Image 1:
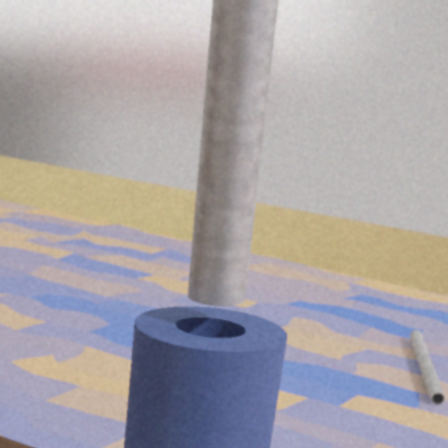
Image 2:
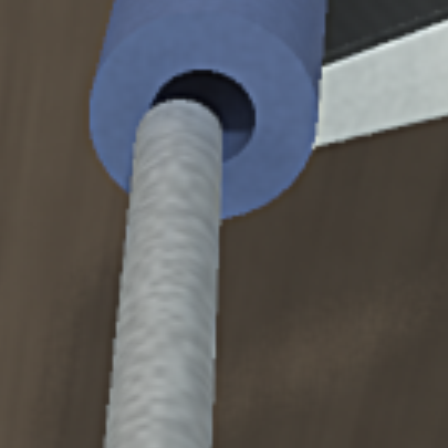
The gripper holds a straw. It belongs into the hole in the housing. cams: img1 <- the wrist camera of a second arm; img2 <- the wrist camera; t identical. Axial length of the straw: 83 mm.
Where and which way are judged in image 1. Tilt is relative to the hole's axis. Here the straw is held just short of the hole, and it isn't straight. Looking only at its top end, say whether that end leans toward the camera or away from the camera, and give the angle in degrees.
Toward the camera, 2°
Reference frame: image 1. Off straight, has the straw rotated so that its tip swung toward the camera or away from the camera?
Away from the camera
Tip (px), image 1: (216, 297)
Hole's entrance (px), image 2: (202, 118)
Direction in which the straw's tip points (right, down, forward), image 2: [0.12, -0.58, 0.81]
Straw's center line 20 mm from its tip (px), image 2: (166, 318)
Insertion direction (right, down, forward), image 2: [0.17, -0.57, 0.80]
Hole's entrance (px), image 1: (210, 327)
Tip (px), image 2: (179, 139)
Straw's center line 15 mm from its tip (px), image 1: (234, 114)
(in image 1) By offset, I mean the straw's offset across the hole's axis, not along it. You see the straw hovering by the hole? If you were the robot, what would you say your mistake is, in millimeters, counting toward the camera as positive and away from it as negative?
-1.2 mm
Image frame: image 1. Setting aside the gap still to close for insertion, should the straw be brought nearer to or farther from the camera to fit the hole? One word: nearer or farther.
nearer
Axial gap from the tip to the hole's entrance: 2.4 mm
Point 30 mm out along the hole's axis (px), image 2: (157, 392)
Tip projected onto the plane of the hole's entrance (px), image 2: (182, 121)
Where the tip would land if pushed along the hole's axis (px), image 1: (212, 323)
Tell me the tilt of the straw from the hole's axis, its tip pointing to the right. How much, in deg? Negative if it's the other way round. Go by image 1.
1
